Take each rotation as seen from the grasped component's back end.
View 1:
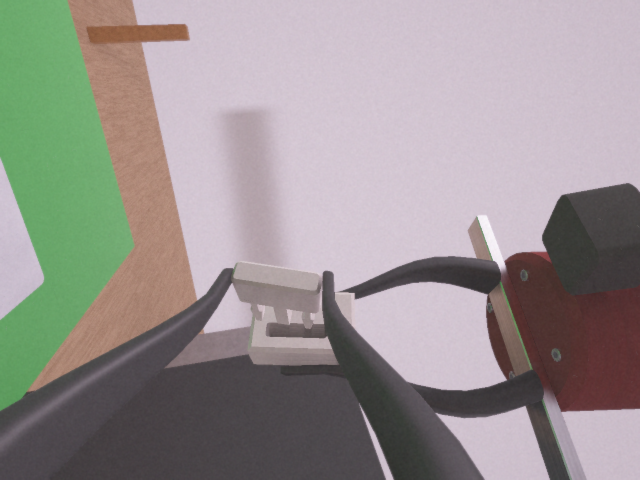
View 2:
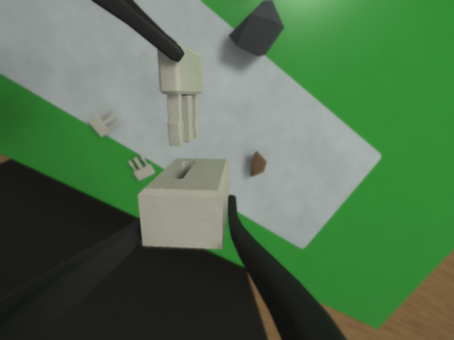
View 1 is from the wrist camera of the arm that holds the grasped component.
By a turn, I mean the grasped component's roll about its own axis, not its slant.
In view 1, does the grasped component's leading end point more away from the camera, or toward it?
away

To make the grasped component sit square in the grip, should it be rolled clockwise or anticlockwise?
anticlockwise

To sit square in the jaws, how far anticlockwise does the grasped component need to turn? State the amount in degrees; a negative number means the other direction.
8
